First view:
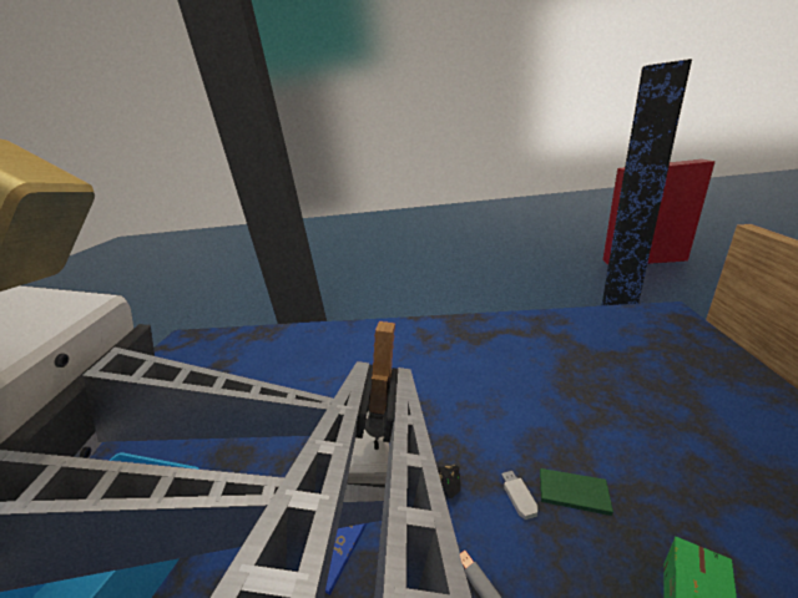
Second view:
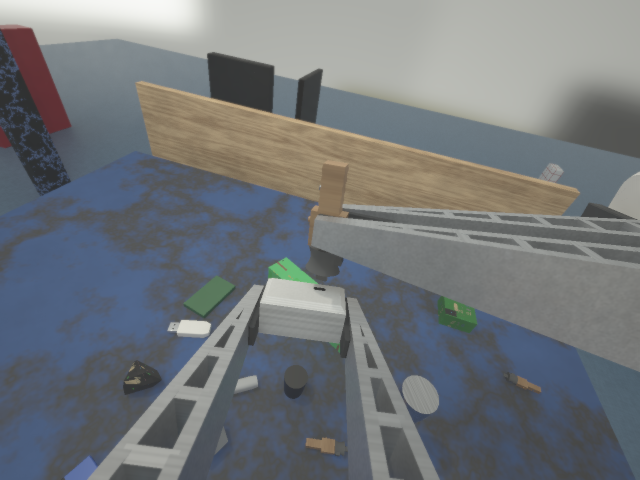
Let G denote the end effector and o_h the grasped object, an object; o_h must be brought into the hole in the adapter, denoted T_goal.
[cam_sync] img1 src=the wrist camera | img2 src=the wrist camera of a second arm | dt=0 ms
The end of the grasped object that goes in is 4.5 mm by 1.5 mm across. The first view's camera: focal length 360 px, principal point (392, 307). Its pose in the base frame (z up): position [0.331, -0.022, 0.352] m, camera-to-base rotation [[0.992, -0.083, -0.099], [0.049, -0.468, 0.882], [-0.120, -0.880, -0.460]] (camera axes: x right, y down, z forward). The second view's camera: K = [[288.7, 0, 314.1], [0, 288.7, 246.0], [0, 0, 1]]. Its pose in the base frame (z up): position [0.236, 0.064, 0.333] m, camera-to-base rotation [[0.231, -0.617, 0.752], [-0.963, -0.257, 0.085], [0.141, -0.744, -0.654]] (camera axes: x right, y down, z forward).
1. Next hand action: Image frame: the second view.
Turn the object 14° counterclockwise, as seen from its tail end. Then slide it straight in.
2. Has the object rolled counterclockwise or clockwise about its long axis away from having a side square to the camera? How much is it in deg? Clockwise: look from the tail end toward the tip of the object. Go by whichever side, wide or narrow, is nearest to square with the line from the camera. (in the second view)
Unclear from this view: probably between 40° clockwise and 7° clockwise. A closer look or another angle would help.
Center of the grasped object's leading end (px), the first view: (377, 435)
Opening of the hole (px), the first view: (376, 444)
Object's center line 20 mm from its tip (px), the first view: (380, 388)
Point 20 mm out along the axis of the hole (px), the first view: (381, 400)
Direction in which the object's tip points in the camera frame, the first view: [-0.07, 0.92, 0.39]
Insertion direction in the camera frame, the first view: [-0.11, 0.90, 0.41]
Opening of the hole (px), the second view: (319, 288)
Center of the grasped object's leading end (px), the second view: (321, 279)
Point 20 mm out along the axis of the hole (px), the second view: (327, 242)
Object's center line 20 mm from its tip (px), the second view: (327, 230)
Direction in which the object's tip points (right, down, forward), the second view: [-0.09, 0.87, 0.49]
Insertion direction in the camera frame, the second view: [-0.13, 0.88, 0.46]
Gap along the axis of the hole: 4.4 mm
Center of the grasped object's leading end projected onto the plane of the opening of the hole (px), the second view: (319, 288)
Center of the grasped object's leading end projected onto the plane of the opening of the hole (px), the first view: (376, 444)
